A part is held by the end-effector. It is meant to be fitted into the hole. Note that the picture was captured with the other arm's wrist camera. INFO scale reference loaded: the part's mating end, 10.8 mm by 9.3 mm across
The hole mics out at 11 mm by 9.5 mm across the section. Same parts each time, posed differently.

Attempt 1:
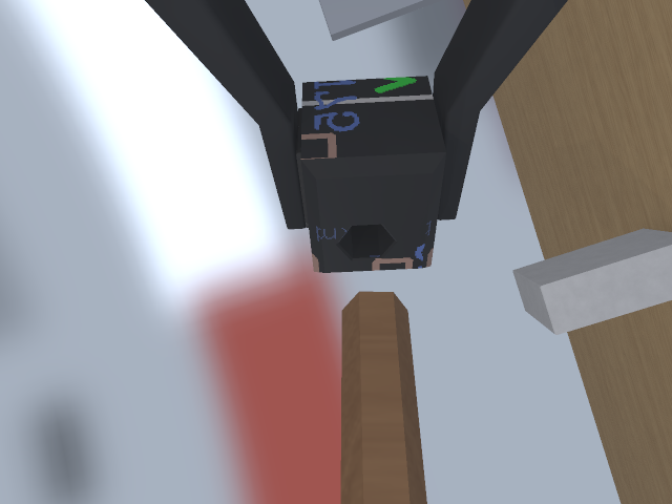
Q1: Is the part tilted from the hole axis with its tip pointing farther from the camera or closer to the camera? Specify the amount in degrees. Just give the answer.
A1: farther, 4°
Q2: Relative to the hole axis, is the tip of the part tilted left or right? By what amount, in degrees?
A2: right, 2°

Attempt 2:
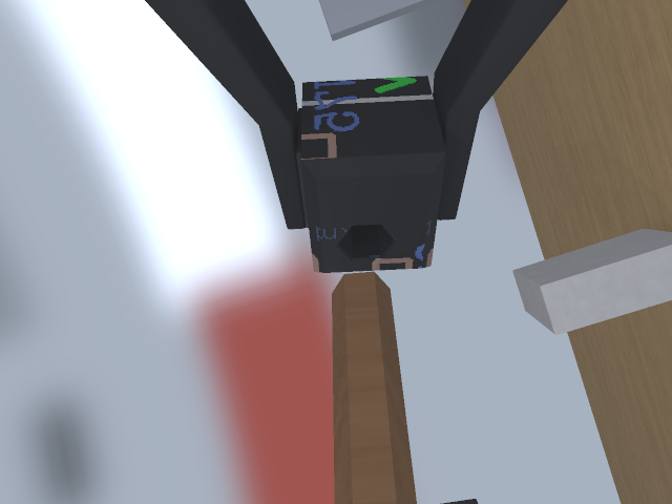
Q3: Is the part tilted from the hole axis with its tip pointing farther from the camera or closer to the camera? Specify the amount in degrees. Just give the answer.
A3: farther, 8°
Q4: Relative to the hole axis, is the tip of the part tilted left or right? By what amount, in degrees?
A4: 0°

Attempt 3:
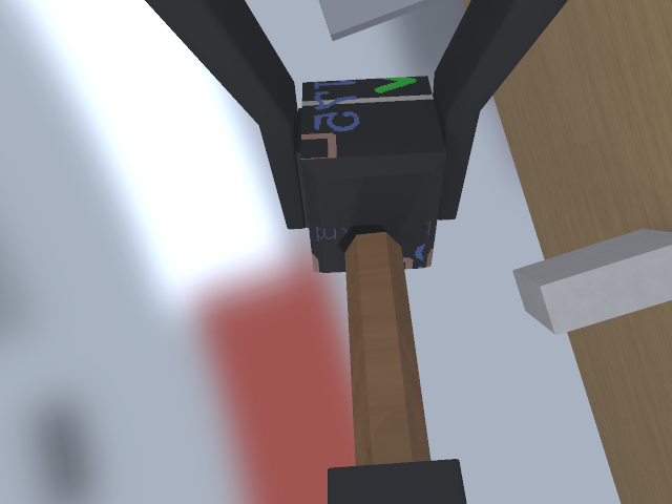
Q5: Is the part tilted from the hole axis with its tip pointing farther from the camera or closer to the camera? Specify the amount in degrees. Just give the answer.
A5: 0°
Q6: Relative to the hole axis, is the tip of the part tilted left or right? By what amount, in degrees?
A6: 0°
